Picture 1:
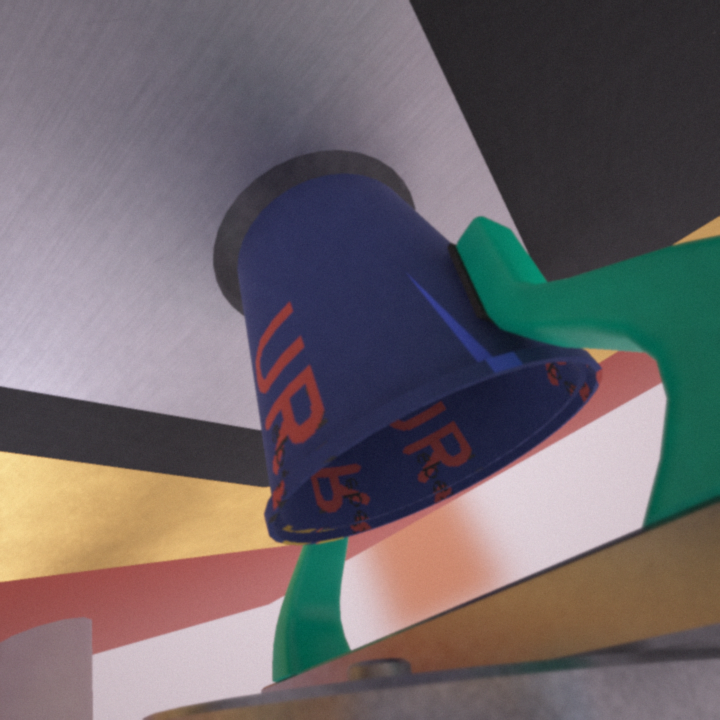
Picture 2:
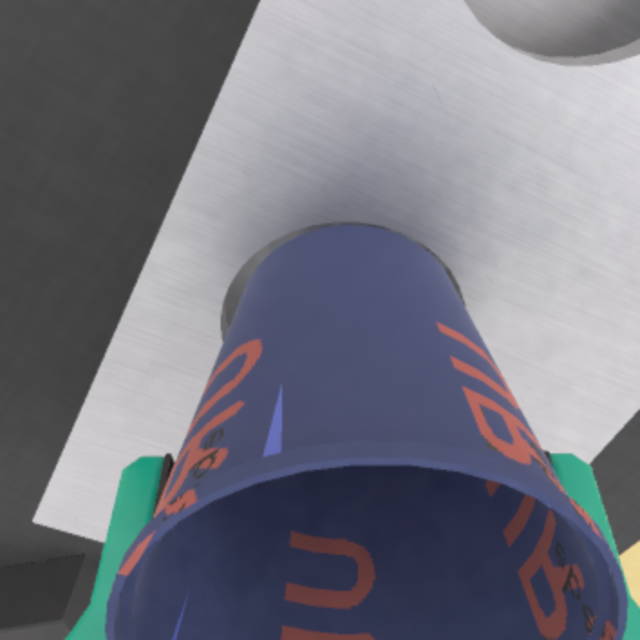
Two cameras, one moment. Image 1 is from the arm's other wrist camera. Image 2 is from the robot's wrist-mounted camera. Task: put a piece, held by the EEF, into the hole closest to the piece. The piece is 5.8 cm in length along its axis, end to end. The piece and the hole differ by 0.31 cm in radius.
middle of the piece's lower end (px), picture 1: (329, 262)
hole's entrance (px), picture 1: (322, 257)
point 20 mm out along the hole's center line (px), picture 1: (351, 313)
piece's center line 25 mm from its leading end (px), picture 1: (367, 333)
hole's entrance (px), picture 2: (343, 329)
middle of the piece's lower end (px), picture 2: (348, 320)
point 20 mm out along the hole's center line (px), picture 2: (347, 403)
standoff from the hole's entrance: 0.2 mm
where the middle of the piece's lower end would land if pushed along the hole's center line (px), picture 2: (348, 319)
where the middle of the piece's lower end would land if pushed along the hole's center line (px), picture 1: (329, 261)

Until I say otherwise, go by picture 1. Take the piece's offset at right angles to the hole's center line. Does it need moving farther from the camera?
No.

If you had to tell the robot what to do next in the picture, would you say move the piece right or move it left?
I'd say move it left.

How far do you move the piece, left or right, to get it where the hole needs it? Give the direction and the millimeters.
1.1 mm left
